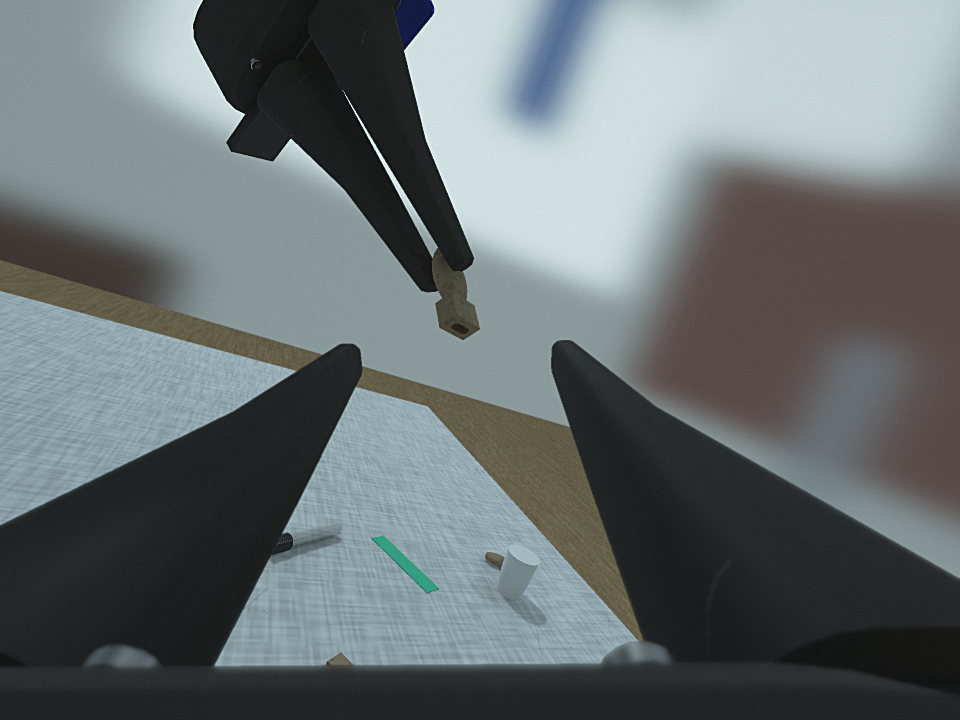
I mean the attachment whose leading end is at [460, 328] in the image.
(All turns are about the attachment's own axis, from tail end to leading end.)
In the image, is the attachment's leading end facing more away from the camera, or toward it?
Toward
